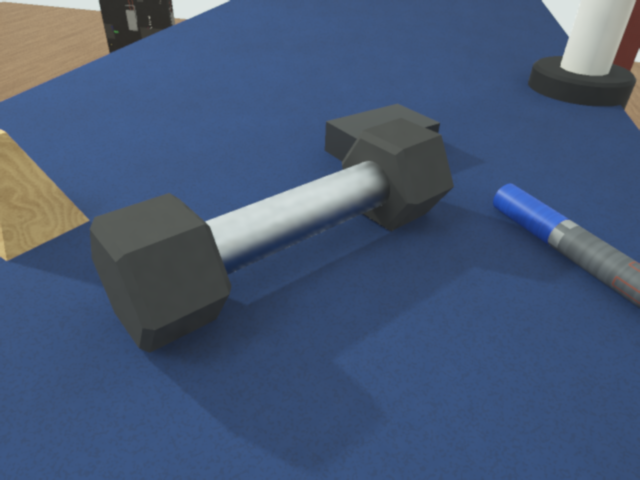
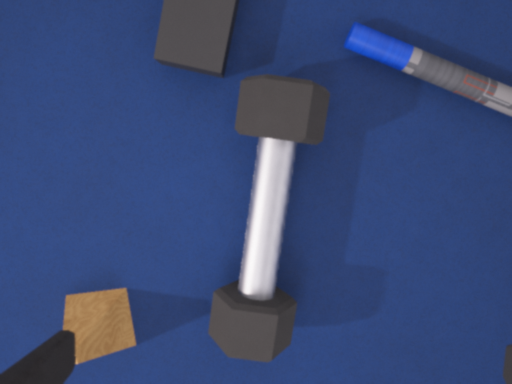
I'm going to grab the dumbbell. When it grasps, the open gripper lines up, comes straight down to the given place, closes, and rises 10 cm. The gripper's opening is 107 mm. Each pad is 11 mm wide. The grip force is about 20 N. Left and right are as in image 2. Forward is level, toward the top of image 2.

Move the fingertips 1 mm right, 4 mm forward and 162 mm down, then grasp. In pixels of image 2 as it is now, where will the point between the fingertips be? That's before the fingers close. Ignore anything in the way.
(270, 216)

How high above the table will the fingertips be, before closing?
22 mm

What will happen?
It's held firmly, and lifts cleanly.

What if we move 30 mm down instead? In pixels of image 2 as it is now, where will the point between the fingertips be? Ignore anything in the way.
(282, 306)

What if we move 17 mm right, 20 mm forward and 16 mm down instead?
(345, 258)

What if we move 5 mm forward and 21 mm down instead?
(284, 302)

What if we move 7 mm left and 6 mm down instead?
(260, 342)

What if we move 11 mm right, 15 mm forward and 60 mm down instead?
(305, 238)

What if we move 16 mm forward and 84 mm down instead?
(275, 223)
